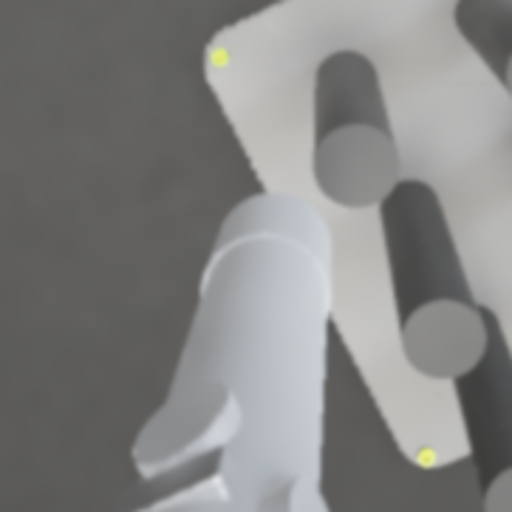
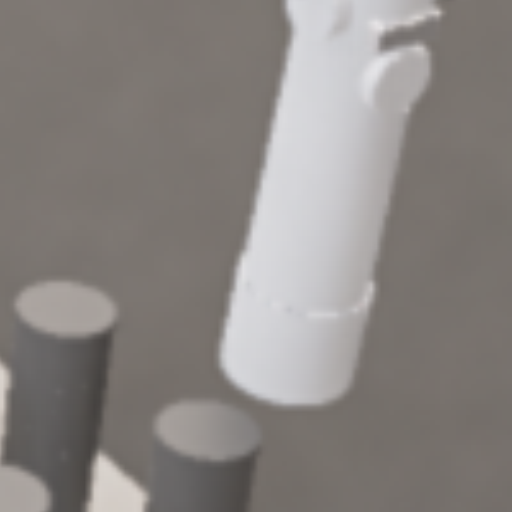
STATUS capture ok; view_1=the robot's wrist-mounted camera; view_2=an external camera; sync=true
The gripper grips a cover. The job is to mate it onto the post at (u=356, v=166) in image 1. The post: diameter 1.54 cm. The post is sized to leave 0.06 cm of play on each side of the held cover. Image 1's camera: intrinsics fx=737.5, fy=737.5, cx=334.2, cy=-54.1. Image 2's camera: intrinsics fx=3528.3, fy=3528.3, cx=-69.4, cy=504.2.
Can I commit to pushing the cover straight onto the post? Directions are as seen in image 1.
Not yet. Tilt the cover's rear end 4° farther from the camera, pivoting on its leading end. Shift the cover 14.3 mm right and 14.1 mm closer to the camera. Then push it straight on.
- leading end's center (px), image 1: (274, 247)
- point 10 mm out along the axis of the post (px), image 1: (359, 191)
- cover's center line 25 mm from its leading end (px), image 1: (259, 329)
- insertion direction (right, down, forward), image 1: [-0.02, -0.12, 0.99]
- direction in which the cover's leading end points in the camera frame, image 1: [0.00, -0.05, 1.00]
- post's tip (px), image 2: (208, 429)
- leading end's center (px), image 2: (286, 366)
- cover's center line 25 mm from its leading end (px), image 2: (316, 229)
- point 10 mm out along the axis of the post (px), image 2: (216, 373)
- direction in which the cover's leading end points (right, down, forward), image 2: [-0.11, 0.78, 0.62]
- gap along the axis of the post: 2.0 mm
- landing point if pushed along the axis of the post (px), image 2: (284, 377)
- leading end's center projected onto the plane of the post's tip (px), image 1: (275, 242)

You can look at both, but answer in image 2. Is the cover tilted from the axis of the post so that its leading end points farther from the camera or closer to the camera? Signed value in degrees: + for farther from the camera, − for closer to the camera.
+3
